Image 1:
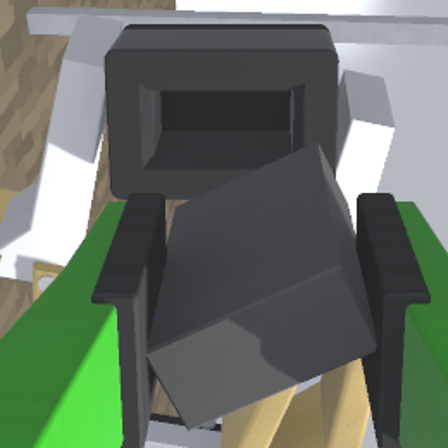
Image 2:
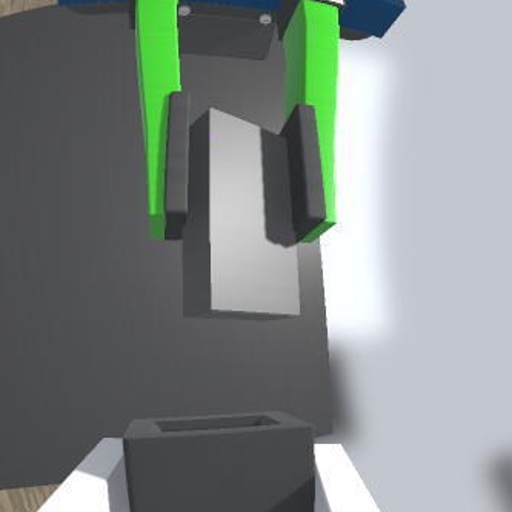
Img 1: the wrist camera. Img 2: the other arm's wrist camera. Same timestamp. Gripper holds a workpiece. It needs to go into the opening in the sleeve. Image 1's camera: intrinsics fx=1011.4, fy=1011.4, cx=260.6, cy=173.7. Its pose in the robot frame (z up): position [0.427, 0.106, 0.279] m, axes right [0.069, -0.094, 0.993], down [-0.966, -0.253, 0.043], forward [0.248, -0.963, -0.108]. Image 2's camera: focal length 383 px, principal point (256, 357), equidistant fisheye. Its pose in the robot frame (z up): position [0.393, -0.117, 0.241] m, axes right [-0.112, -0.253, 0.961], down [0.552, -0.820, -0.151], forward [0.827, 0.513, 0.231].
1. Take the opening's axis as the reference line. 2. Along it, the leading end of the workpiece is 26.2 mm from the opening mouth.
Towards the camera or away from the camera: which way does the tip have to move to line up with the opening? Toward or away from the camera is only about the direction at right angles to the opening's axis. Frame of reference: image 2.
Away

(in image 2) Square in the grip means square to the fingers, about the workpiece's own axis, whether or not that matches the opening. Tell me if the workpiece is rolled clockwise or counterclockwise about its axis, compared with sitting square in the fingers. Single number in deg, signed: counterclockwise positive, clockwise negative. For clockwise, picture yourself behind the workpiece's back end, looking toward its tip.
26

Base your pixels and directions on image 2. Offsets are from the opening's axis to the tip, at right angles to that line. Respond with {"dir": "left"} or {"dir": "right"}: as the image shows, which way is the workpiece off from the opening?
{"dir": "right"}

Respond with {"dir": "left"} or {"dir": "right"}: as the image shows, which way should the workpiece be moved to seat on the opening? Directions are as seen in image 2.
{"dir": "left"}

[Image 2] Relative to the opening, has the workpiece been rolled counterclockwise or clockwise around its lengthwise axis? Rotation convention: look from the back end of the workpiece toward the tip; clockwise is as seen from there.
Counterclockwise

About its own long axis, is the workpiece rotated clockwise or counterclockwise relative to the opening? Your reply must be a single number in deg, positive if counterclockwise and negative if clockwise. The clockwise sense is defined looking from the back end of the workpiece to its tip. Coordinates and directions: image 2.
26
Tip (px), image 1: (261, 204)
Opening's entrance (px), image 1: (222, 126)
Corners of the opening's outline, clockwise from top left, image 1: (149, 93), (293, 93), (293, 159), (152, 159)
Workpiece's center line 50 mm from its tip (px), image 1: (262, 346)
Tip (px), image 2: (243, 316)
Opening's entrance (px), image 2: (213, 423)
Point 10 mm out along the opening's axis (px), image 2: (211, 384)
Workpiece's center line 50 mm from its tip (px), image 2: (238, 137)
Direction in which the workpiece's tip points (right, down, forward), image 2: [0.04, 1.00, -0.01]
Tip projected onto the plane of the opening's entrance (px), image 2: (247, 425)
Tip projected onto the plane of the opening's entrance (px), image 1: (261, 158)

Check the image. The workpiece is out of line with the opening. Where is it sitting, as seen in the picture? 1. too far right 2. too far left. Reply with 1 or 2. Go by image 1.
1

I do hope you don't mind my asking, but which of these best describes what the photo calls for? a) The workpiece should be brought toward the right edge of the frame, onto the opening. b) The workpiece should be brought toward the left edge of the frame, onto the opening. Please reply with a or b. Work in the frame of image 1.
b

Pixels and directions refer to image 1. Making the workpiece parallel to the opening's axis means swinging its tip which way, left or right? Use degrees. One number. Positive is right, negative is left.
0
